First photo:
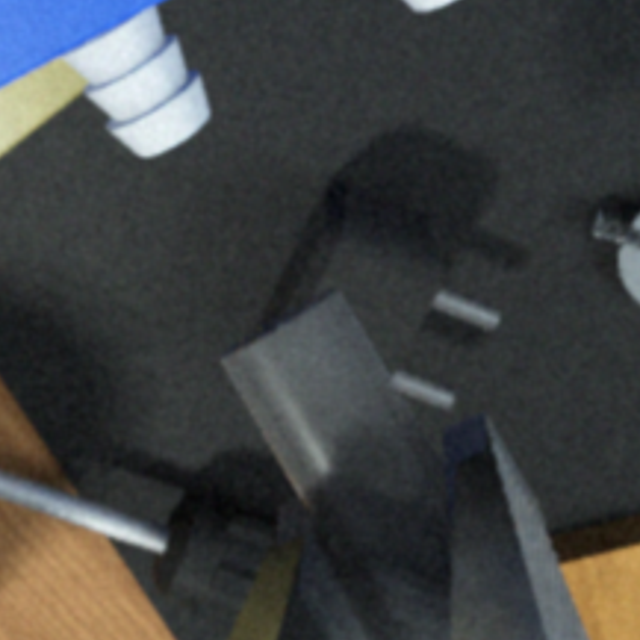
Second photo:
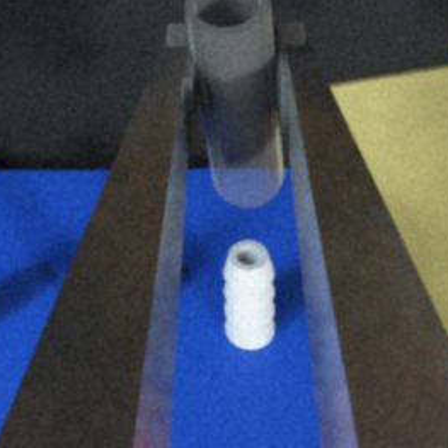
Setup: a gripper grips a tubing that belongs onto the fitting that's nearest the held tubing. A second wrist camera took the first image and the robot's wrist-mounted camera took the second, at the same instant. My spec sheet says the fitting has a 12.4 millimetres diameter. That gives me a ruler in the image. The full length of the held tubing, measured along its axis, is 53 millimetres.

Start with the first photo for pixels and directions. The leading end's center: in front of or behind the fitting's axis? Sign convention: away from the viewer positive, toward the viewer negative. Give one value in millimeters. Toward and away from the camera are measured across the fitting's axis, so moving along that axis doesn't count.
-4.8
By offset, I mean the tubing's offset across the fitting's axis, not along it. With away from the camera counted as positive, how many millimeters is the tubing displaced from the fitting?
-4.8 mm
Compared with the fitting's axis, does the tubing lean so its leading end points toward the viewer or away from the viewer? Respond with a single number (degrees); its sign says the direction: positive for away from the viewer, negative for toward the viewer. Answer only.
21
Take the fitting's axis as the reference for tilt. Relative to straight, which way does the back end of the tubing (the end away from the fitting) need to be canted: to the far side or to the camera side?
Far side
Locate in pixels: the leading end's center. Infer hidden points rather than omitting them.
(278, 321)
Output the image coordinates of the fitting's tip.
(174, 133)
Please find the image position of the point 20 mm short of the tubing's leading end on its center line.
(362, 464)
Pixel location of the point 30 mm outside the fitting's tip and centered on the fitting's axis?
(298, 326)
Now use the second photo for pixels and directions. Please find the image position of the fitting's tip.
(248, 255)
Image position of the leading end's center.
(247, 173)
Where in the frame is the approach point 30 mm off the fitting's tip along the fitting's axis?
(246, 143)
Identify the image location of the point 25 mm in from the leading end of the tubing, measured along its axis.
(239, 101)
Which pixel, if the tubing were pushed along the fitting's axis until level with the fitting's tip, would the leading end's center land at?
(249, 271)
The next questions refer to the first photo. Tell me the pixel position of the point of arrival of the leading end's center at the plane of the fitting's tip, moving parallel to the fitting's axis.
(167, 149)
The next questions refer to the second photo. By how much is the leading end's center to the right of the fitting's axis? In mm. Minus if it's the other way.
0.2
